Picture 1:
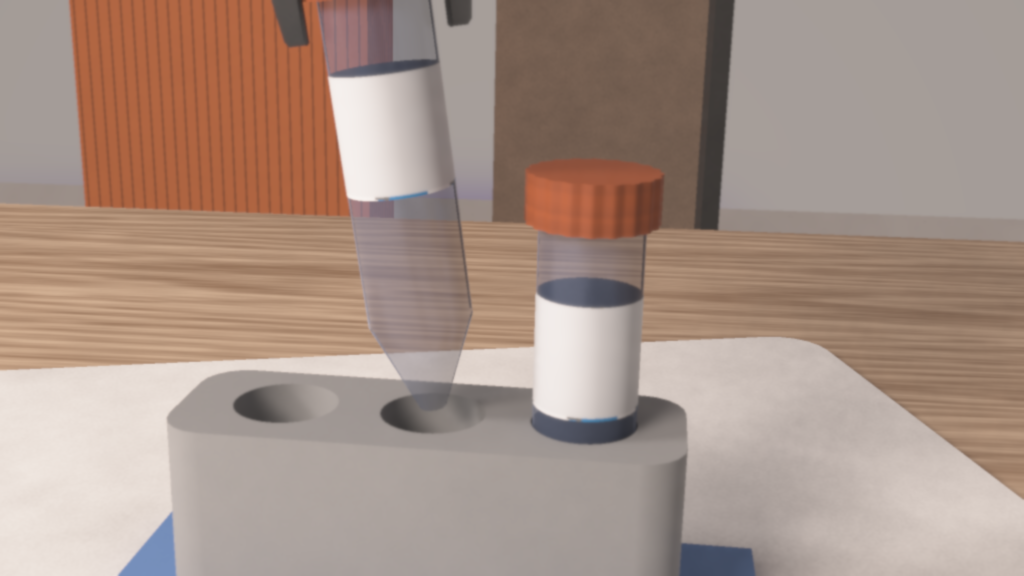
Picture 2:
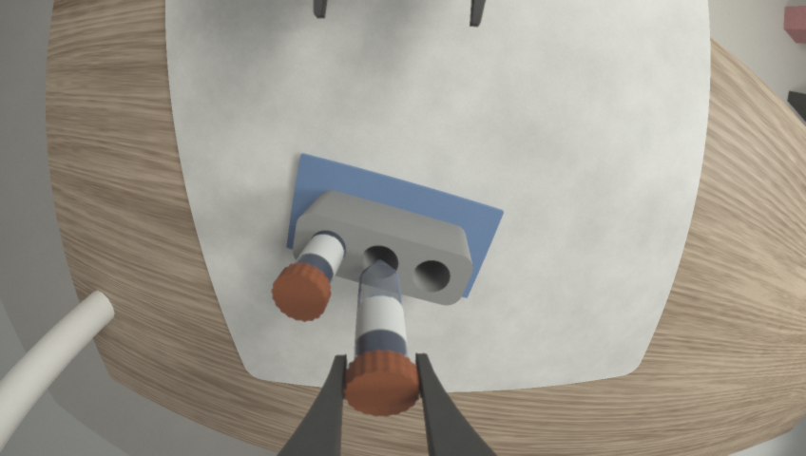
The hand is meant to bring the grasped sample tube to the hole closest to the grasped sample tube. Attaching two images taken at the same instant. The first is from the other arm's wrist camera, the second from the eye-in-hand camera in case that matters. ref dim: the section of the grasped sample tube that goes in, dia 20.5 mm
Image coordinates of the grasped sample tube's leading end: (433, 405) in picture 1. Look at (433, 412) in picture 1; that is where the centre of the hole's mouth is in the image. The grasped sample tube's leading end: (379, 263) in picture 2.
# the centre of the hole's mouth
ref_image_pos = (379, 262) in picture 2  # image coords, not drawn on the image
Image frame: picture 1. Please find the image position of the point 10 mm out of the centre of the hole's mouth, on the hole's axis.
(433, 365)

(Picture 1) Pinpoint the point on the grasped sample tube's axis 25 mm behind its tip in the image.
(416, 286)

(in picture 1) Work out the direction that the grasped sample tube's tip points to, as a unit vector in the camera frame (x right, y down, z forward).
[0.12, 0.95, 0.29]

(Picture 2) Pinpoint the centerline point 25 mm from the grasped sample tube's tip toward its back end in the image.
(379, 288)

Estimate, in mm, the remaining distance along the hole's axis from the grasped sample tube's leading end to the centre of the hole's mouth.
1 mm

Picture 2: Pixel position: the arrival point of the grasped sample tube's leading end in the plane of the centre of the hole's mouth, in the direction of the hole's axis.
(379, 262)

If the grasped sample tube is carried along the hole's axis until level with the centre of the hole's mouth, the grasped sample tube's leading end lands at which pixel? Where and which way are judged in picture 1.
(433, 412)

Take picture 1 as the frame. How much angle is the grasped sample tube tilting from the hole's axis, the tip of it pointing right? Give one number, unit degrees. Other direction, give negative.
+8

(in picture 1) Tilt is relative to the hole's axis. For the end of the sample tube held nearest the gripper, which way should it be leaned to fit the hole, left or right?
right
